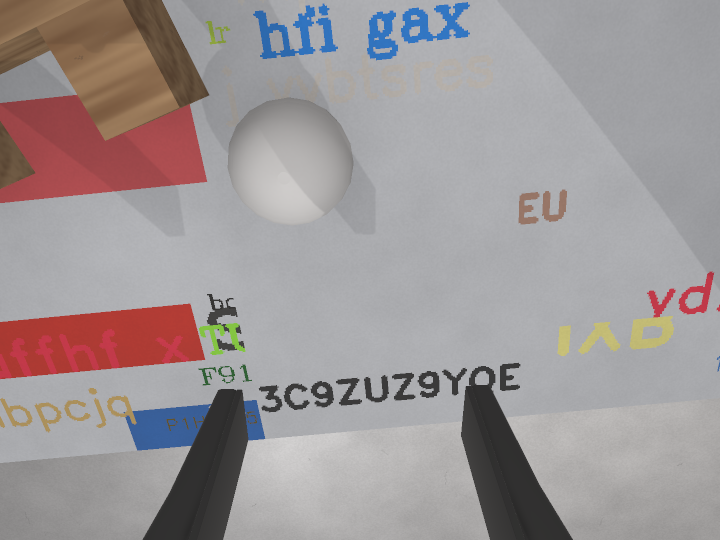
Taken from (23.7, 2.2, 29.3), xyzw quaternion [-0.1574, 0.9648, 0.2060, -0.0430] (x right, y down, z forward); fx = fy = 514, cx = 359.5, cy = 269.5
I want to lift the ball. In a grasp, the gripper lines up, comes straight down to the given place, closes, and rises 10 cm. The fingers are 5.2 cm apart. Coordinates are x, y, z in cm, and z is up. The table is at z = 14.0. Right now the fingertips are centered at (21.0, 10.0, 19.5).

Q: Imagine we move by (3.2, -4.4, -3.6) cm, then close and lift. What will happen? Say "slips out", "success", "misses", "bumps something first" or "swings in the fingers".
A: success

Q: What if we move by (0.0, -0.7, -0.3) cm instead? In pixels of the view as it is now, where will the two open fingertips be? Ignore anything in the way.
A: (254, 384) and (470, 381)

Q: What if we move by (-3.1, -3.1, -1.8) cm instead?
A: (405, 304) and (606, 301)

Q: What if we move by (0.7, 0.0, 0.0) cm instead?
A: (215, 407) and (435, 403)
